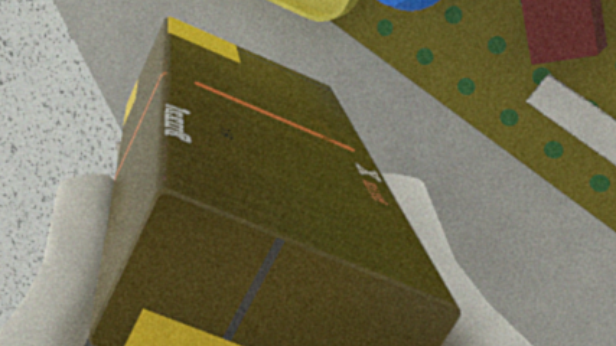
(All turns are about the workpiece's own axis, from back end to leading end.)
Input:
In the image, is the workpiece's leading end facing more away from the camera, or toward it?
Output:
away

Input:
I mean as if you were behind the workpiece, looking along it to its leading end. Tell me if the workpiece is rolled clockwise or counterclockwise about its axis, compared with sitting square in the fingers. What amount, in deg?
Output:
24° clockwise

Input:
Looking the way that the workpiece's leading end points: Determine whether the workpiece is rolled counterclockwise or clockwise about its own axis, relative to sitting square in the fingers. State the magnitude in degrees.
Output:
24° clockwise
